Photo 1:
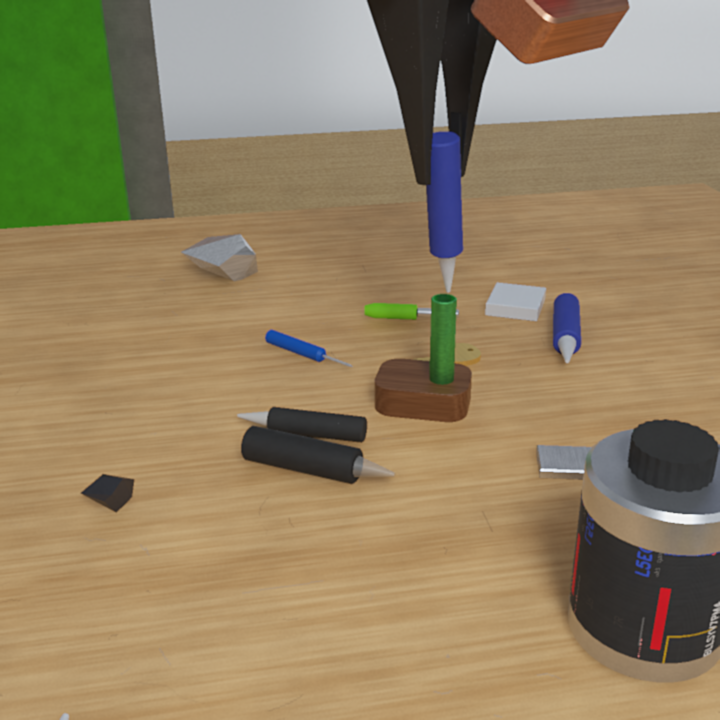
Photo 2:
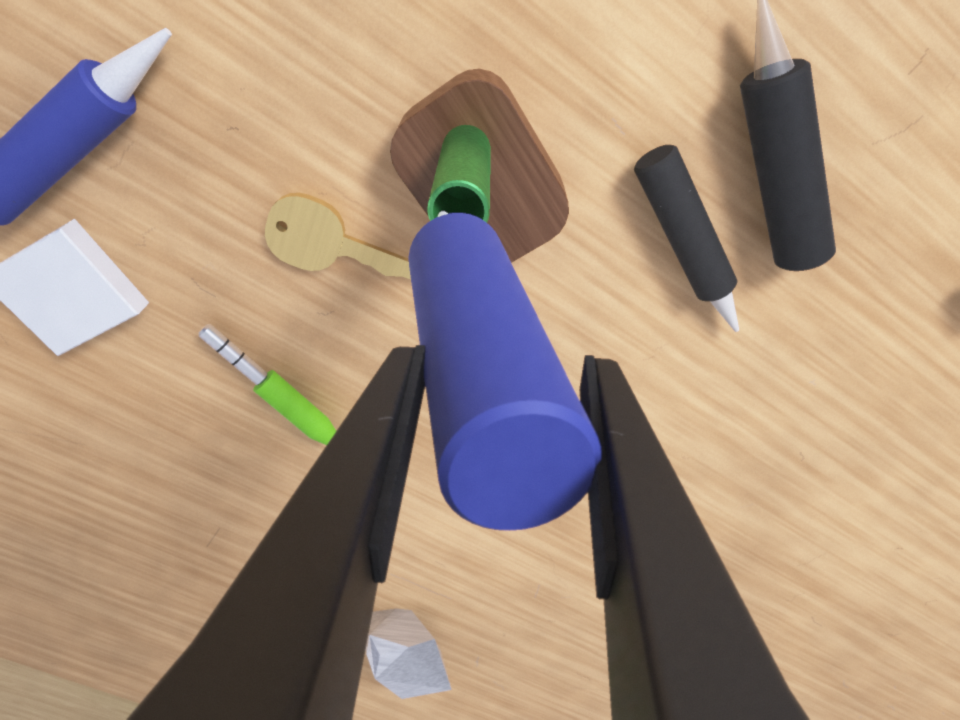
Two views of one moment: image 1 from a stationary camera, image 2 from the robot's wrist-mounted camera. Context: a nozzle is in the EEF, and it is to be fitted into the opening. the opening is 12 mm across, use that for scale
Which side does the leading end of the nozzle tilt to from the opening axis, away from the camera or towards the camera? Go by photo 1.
away
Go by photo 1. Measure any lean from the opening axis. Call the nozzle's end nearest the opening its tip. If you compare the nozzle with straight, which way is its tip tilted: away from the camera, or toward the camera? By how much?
Away from the camera, 9 degrees
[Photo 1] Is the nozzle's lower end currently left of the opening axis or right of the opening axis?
right
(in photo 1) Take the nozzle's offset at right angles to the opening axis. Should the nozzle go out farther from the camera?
No
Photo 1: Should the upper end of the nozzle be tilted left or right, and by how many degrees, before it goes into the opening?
Right, 4 degrees
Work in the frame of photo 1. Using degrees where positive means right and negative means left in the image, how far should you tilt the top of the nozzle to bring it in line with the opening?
4°
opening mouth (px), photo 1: (444, 298)
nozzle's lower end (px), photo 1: (448, 291)
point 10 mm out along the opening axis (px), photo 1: (444, 281)
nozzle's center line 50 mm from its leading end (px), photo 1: (444, 210)
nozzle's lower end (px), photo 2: (443, 216)
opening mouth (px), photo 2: (458, 211)
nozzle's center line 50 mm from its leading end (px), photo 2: (472, 312)
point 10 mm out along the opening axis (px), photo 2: (456, 227)
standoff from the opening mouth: 3.2 mm
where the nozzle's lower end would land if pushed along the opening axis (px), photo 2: (443, 211)
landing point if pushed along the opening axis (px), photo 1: (448, 296)
